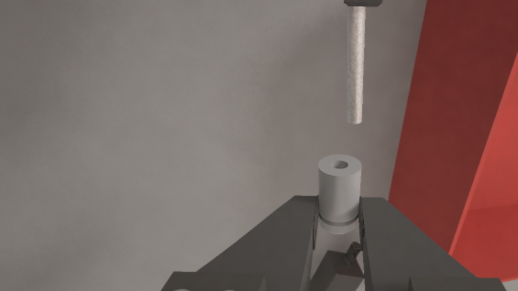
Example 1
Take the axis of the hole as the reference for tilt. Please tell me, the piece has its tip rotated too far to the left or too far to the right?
Too far to the right.
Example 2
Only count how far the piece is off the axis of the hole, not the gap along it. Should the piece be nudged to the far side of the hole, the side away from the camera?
No
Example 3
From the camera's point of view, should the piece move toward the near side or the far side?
Toward the near side.
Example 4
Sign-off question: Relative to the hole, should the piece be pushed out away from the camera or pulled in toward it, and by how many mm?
In toward the camera, 1.3 mm
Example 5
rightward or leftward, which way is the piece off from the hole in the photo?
rightward
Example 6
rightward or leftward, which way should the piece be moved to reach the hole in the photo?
leftward
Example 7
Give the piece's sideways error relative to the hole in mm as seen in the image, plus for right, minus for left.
+3.9 mm
